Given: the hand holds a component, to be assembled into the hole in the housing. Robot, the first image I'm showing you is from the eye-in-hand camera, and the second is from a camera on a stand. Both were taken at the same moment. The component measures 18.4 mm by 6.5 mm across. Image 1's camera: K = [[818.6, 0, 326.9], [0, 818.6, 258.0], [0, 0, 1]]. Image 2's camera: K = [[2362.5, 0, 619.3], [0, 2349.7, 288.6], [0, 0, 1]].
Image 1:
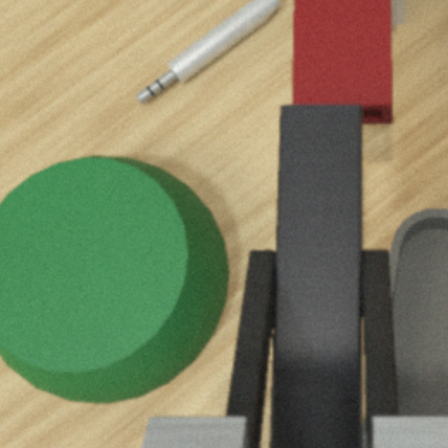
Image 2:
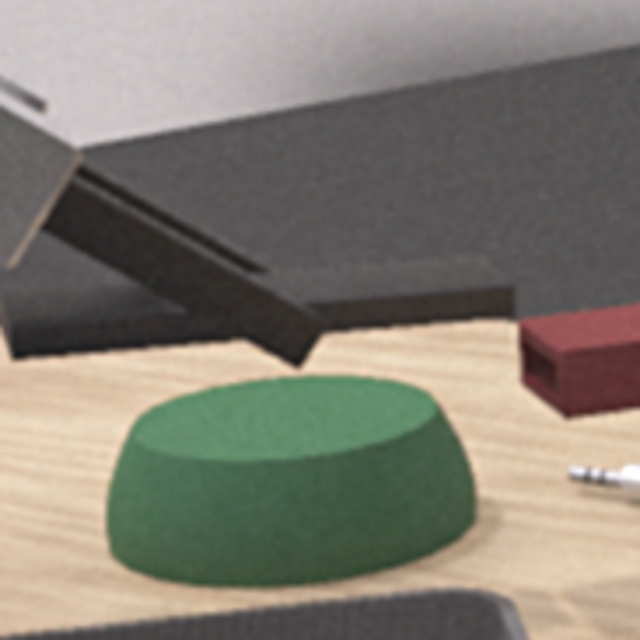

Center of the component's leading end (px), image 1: (321, 111)
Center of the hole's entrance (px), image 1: (343, 116)
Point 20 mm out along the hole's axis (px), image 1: (343, 194)
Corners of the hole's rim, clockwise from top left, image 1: (304, 111), (381, 108), (382, 120), (307, 123)
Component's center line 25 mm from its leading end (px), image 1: (319, 215)
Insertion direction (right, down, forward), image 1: [0.01, -0.97, 0.25]
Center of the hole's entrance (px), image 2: (539, 369)
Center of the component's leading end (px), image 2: (499, 287)
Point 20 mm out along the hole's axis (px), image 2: (424, 385)
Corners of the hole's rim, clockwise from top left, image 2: (521, 338), (556, 363), (558, 402), (523, 376)
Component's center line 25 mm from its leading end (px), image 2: (353, 298)
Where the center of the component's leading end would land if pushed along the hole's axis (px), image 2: (527, 283)
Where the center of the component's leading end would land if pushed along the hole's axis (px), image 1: (321, 90)

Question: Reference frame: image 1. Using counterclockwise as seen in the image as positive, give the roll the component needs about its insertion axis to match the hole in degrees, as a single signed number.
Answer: 4

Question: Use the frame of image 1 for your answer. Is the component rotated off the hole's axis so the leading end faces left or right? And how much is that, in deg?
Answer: 0°

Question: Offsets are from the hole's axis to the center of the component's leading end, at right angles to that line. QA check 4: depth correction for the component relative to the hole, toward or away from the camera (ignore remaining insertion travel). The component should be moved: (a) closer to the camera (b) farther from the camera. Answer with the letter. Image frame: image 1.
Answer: b

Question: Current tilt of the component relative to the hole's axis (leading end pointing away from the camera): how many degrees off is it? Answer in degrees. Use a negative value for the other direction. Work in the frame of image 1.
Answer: 2

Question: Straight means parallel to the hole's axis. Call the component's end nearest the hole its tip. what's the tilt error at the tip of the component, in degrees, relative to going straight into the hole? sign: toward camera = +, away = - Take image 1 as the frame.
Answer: -2°

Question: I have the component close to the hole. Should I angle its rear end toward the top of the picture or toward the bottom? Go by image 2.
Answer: Bottom

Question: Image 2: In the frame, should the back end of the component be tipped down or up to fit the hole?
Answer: down
